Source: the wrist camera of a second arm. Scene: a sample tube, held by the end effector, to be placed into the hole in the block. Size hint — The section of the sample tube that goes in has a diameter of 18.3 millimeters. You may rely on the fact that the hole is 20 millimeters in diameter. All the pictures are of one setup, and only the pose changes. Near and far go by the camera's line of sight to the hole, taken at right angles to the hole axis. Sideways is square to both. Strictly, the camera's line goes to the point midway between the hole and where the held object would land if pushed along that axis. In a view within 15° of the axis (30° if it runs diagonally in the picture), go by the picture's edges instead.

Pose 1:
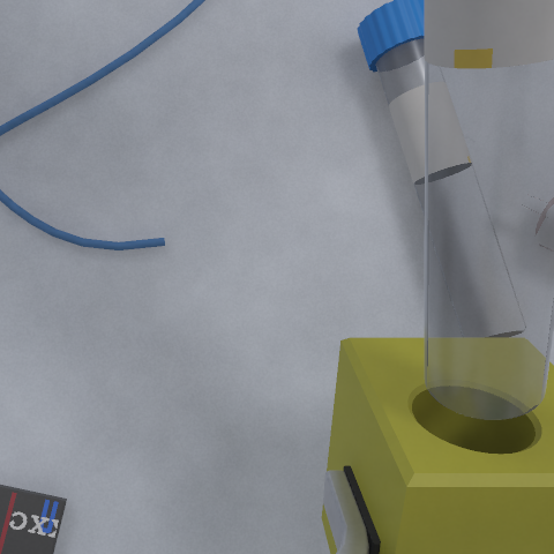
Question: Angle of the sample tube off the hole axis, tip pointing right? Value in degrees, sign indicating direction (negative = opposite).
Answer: 6
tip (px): [482, 385]

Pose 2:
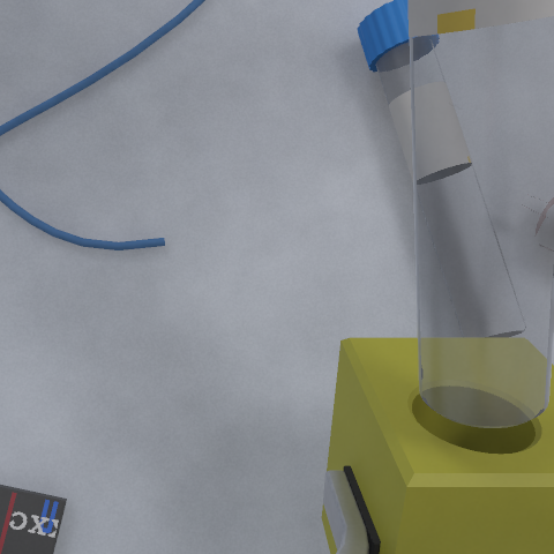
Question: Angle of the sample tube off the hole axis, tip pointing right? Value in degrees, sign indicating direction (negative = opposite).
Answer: 9
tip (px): [481, 396]

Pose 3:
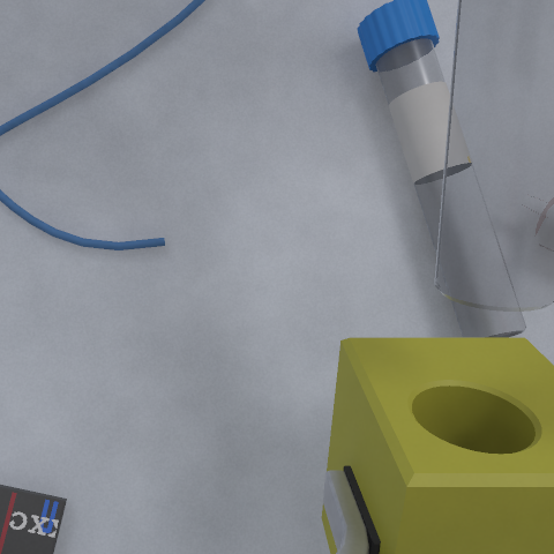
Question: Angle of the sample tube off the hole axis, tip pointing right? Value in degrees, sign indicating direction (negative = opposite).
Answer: 5
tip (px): [494, 292]

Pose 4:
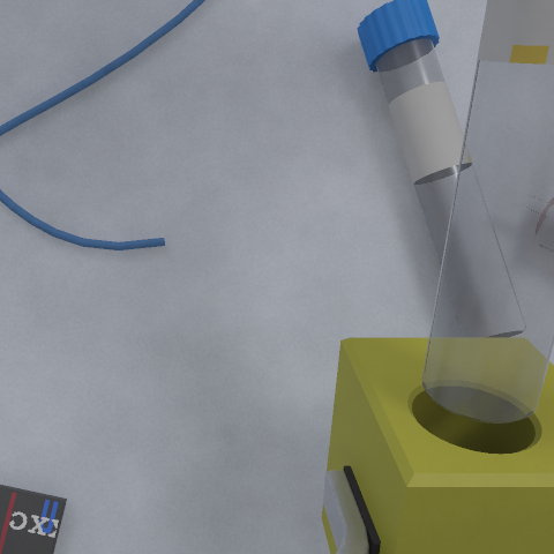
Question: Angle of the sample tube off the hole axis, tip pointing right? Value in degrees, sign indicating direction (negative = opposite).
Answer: 0
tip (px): [476, 394]

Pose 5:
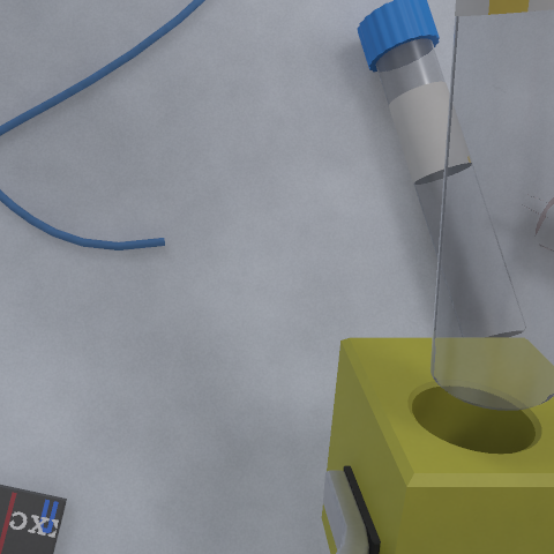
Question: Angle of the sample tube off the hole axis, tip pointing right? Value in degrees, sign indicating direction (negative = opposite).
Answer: 5
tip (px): [491, 379]

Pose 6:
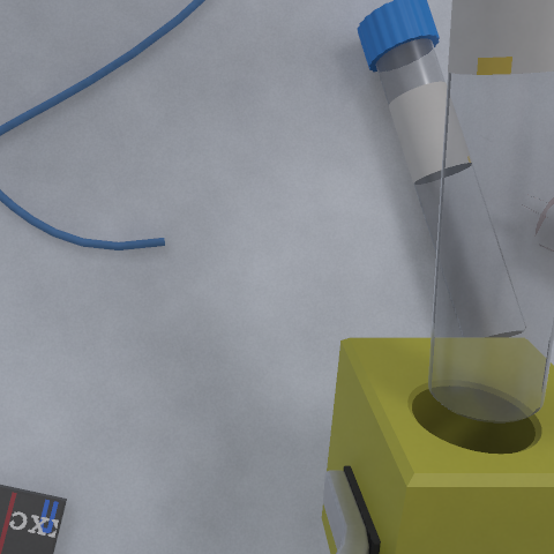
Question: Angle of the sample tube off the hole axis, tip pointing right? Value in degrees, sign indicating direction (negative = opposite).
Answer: 5
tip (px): [483, 394]

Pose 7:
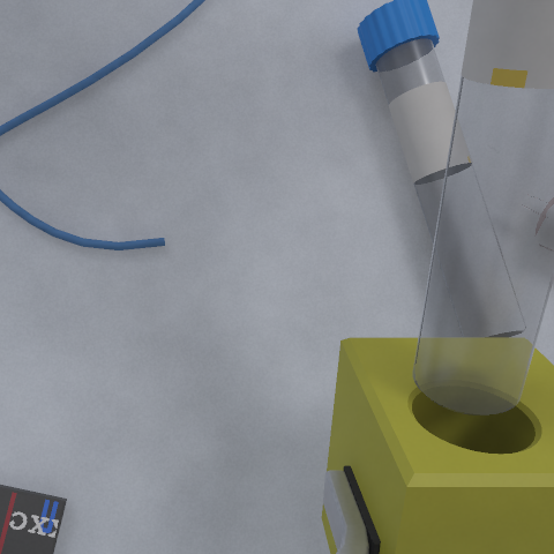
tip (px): [464, 385]

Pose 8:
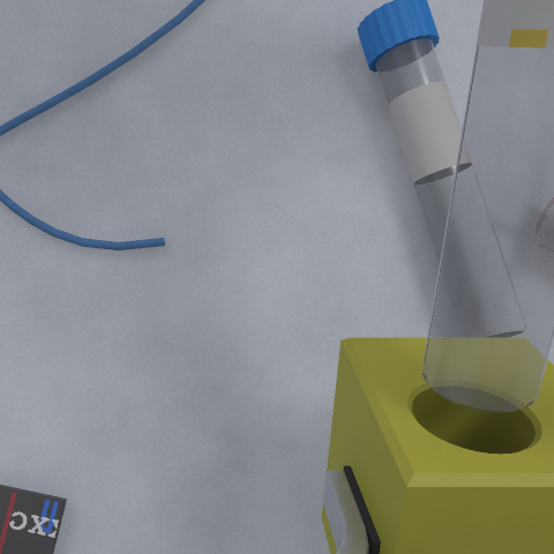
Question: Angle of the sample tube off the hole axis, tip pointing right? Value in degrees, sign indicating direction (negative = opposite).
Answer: 0
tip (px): [477, 384]
